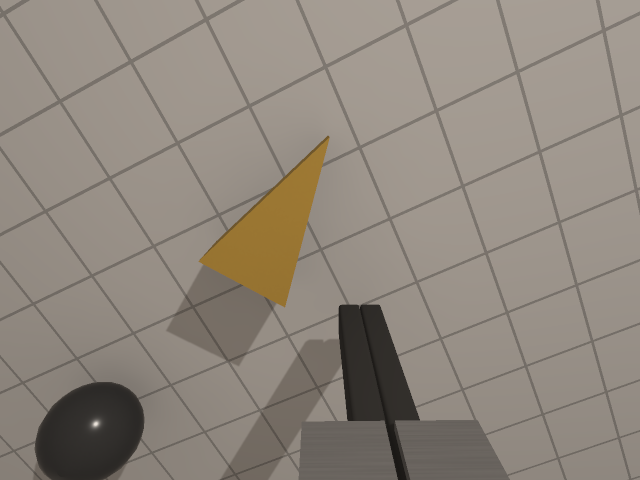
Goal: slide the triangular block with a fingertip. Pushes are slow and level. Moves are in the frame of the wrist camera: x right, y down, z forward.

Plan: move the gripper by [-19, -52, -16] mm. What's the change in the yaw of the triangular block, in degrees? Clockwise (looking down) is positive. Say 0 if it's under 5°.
-23
